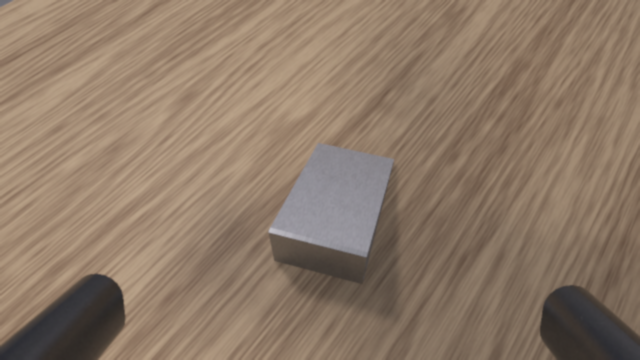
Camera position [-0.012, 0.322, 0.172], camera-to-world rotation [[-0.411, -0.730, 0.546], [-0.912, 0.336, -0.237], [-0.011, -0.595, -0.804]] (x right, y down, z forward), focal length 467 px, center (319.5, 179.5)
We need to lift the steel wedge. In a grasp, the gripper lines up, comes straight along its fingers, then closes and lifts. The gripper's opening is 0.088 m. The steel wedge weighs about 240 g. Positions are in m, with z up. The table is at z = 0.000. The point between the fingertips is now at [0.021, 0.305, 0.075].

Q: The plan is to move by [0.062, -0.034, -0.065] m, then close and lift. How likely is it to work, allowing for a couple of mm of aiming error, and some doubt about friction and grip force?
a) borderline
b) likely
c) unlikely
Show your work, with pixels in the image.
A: Open fingertips: [235, 201] and [447, 205]
Their height above the table: 0.011 m
Way in: clear.
The fingers overlap it by 0.028 m from their tips.
Width at the pads: 0.040 m
Once gripped, the pads press on it about 5° from head-on.
Weight: about 240 g
Center of mass: [333, 213]
The pads can hold that.
Answer: b

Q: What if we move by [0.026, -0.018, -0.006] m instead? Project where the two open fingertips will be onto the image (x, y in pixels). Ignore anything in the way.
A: [185, 200] and [518, 207]

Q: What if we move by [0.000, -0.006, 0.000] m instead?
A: [156, 292] and [562, 303]

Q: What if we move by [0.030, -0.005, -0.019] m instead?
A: [147, 232] and [456, 238]

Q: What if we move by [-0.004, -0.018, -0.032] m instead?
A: [236, 336] and [560, 345]

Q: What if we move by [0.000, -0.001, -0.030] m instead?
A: [171, 345] and [500, 354]

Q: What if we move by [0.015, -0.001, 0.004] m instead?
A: [113, 239] and [504, 247]
